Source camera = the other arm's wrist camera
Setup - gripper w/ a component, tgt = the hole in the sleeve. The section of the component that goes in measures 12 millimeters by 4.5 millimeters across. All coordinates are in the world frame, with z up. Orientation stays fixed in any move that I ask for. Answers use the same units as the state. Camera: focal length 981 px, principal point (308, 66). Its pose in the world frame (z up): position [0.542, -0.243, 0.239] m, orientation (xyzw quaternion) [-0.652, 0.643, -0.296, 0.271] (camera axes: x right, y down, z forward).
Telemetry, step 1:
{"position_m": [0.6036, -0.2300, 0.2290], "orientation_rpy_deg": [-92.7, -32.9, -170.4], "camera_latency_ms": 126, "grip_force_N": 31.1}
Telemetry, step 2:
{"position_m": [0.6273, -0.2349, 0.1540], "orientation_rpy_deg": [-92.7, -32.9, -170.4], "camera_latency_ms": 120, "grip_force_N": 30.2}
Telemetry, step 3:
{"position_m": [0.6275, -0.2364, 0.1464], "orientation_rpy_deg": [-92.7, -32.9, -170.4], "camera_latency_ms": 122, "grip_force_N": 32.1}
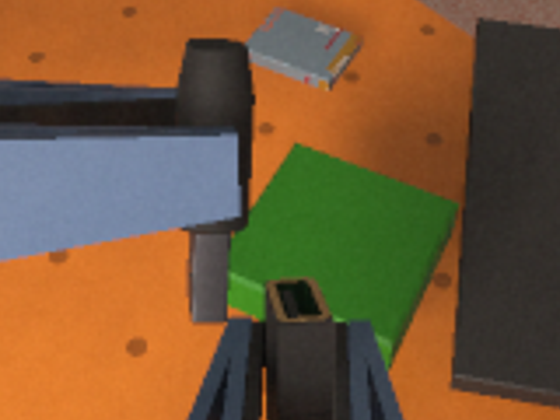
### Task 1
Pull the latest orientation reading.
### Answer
[-92.7, -32.9, -170.4]
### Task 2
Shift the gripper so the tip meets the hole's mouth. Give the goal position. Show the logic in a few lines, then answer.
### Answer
Now at [0.6275, -0.2364, 0.1464]
Move by [0.0047, -0.0121, -0.0051]
x: 0.6275 + 0.0047 = 0.6322
y: -0.2364 - 0.0121 = -0.2485
z: 0.1464 - 0.0051 = 0.1413
Answer: [0.6322, -0.2485, 0.1413]
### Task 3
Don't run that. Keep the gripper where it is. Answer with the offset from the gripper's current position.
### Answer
[0.0000, 0.0000, 0.0000]
